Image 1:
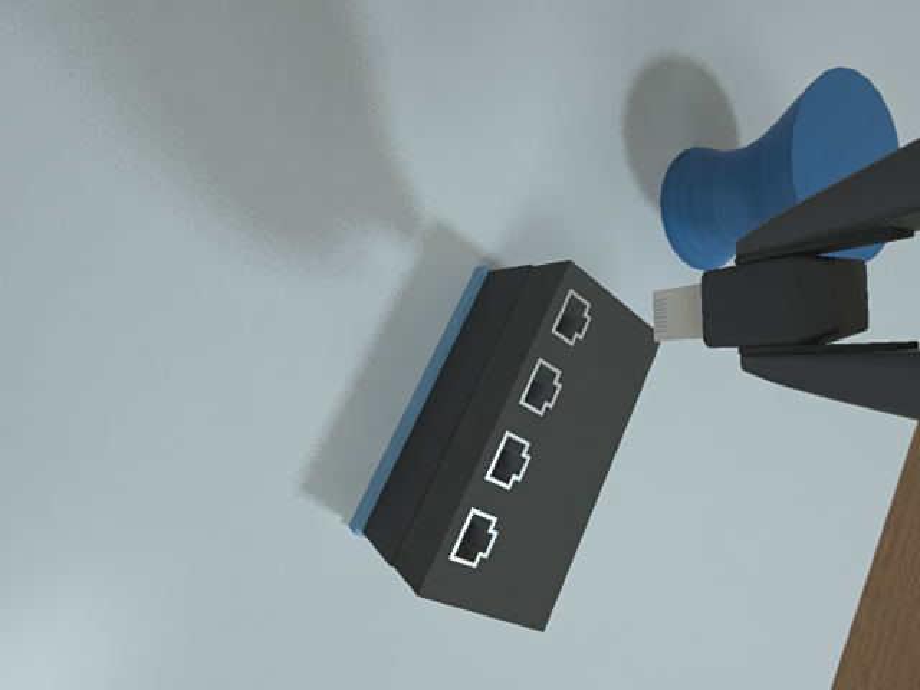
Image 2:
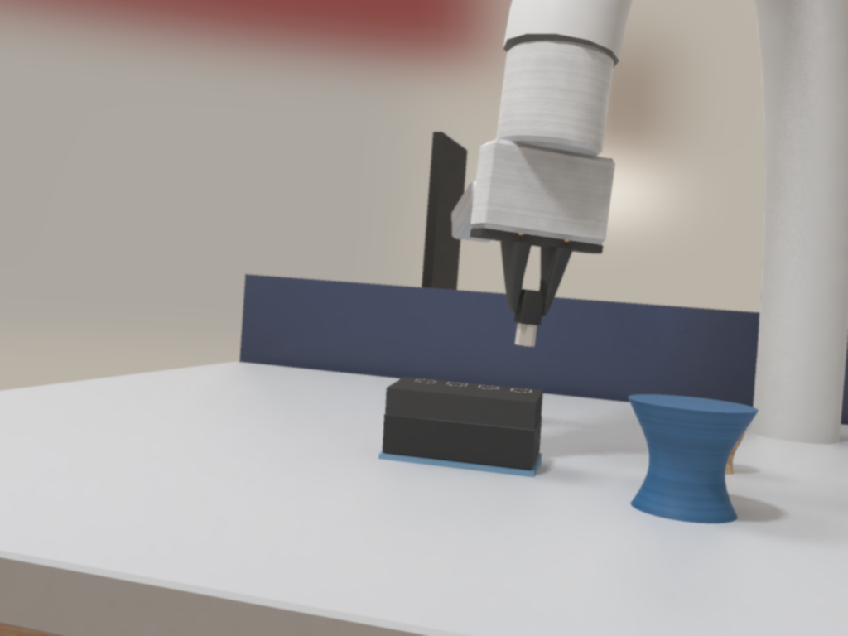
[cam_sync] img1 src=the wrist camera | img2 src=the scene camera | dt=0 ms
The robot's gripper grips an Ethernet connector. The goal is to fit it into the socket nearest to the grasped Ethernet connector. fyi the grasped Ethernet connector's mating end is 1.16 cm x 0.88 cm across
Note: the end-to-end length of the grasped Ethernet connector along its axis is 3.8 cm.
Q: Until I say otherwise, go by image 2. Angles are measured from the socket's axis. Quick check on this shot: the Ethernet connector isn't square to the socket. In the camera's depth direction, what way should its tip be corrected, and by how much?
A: Away from the camera, 4°
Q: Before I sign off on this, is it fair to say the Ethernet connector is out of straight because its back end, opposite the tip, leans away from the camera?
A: Yes
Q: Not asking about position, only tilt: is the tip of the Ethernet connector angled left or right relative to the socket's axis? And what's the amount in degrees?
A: 3° left
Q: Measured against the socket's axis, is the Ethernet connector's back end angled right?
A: yes
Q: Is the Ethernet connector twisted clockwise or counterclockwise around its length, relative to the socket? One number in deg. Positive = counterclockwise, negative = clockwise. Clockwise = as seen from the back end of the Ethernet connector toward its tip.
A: 30
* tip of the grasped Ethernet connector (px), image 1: (662, 316)
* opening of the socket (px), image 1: (571, 317)
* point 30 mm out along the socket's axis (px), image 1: (657, 316)
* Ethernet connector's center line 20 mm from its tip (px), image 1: (744, 307)
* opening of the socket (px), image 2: (521, 390)
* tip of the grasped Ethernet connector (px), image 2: (524, 345)
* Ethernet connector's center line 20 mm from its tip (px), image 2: (528, 316)
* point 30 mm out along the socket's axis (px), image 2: (524, 347)
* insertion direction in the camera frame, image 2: [-0.06, 0.99, 0.11]
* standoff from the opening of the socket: 31.4 mm
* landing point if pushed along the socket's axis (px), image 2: (521, 390)
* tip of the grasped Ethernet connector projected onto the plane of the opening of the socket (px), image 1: (571, 317)
